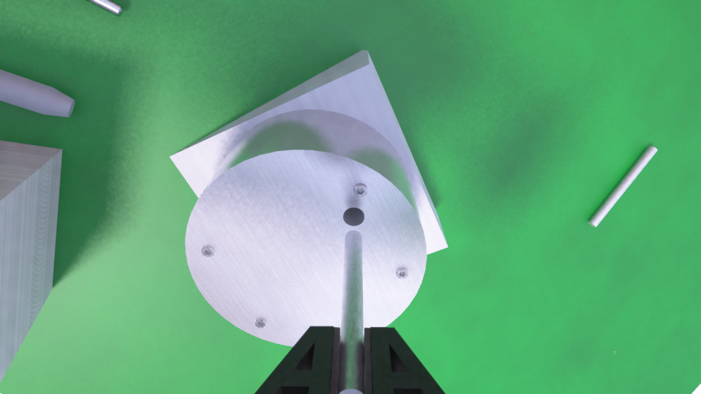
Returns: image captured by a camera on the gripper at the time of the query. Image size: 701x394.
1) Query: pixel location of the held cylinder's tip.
(353, 237)
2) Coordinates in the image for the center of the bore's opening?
(353, 216)
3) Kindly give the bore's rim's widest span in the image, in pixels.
22 px
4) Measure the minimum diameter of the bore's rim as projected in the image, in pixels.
18 px
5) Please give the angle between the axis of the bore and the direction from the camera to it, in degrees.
31°
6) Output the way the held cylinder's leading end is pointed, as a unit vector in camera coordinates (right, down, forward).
[0.01, -0.47, 0.88]
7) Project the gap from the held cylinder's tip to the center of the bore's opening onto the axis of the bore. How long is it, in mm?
10.7 mm
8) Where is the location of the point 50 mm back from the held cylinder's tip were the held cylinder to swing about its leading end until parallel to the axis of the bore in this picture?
(352, 378)
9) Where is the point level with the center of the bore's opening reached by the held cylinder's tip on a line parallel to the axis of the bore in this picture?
(353, 219)
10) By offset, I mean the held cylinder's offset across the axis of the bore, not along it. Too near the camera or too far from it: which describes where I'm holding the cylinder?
Too far from it.
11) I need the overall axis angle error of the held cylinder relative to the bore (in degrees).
0°
